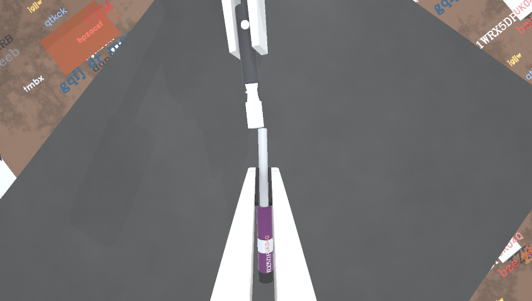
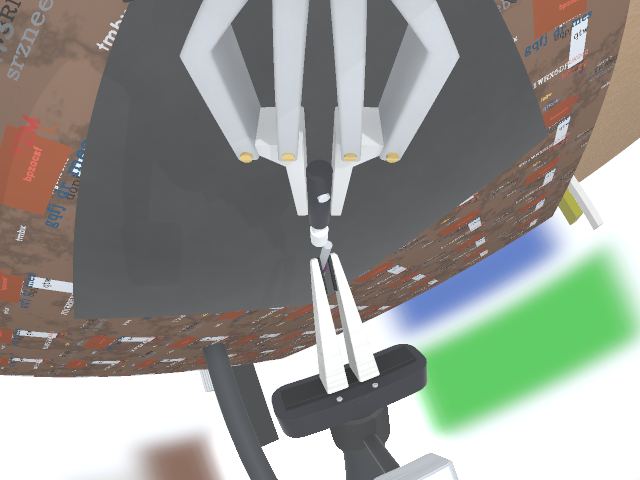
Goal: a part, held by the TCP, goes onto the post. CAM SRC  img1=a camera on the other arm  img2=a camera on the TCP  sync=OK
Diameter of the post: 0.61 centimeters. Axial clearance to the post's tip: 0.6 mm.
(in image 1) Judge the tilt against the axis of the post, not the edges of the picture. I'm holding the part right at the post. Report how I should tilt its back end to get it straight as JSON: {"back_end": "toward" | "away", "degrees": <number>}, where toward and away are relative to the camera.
{"back_end": "toward", "degrees": 2}

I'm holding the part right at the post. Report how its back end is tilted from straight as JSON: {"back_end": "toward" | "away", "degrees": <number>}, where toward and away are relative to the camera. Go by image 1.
{"back_end": "away", "degrees": 2}

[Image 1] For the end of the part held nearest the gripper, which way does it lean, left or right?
left

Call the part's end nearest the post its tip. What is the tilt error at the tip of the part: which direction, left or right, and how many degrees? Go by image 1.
Right, 5°

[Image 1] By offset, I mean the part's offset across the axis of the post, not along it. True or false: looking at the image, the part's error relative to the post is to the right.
False

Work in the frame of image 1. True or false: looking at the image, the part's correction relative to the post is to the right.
True

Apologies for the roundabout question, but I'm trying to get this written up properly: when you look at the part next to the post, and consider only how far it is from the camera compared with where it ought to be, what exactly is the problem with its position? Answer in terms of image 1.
It's too far from the camera
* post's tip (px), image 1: [262, 128]
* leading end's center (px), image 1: [256, 127]
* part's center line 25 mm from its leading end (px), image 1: [252, 92]
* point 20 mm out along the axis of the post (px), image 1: [261, 98]
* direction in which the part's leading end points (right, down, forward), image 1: [0.11, 0.99, 0.05]
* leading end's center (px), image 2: [319, 239]
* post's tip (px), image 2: [327, 244]
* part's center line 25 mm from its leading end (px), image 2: [319, 224]
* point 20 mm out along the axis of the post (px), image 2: [331, 233]
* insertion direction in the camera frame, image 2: [-0.09, 0.36, 0.93]
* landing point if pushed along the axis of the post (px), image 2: [319, 239]
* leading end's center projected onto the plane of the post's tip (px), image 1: [256, 128]
